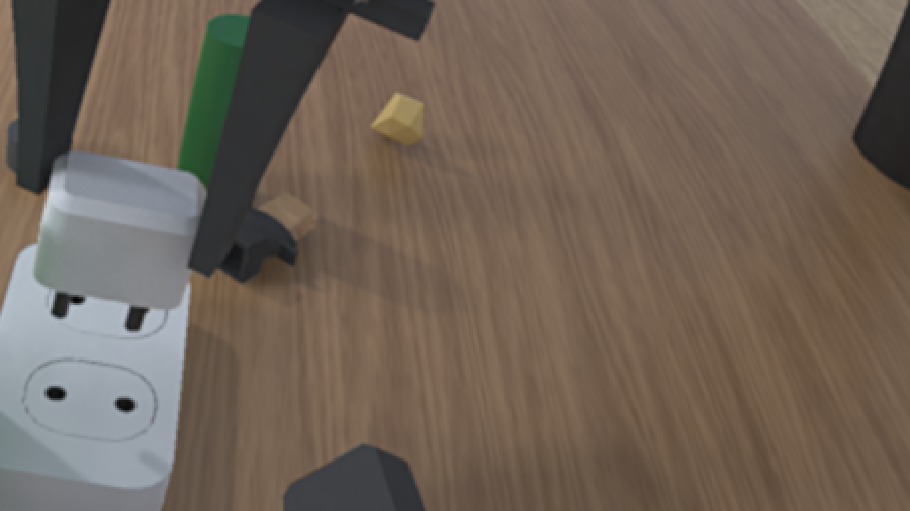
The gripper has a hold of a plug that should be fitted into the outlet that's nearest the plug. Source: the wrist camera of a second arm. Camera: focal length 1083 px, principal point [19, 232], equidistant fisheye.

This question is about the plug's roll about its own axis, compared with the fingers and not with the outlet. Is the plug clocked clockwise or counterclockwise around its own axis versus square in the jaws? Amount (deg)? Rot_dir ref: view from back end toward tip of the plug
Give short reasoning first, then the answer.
Across its tip, its midline runs from [50, 312] to [140, 329]
Square in the fingers, that would run from [56, 301] to [135, 341]
So it's rolled about 24° counterclockwise
=> 24° counterclockwise
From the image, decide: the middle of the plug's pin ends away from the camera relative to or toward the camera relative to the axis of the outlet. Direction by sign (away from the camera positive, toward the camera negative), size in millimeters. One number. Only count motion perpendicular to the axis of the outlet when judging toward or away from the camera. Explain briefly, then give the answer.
Tip at [95, 321], outlet at [90, 398]
Gap along the axis ≈ 26.2 mm
Pushed straight in, it lands at [85, 392]
Its miss has a component of 5.7 px away from the camera
Scale that way ≈ 2.69 px/mm
Offset = 5.7 / 2.69 = 2.1 mm
=> 2.1
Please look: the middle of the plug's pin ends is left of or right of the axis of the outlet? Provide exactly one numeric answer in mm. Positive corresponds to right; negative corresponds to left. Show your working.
Tip at [95, 321], outlet at [90, 398]
Gap along the axis ≈ 26.2 mm
Pushed straight in, it lands at [85, 392]
Its miss has a component of 5.6 px left
Scale that way ≈ 3.73 px/mm
Offset = 5.6 / 3.73 = 1.5 mm
=> -1.5
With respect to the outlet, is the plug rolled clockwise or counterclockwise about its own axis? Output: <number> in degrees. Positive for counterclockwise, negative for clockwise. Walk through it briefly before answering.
Across its tip, its midline runs from [50, 312] to [140, 329]
Matched to the outlet, that would run from [50, 310] to [140, 331]
So it's rolled about 3° counterclockwise
=> 3
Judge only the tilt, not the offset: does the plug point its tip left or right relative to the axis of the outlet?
left
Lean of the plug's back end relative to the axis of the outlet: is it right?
yes
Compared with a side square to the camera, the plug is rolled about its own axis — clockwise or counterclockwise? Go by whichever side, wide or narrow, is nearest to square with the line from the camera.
counterclockwise
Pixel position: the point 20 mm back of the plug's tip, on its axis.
[111, 262]
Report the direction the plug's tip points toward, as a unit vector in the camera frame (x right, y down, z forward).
[-0.14, 0.76, 0.63]
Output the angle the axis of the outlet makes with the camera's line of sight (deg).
44
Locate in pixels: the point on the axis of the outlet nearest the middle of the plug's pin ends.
[100, 327]
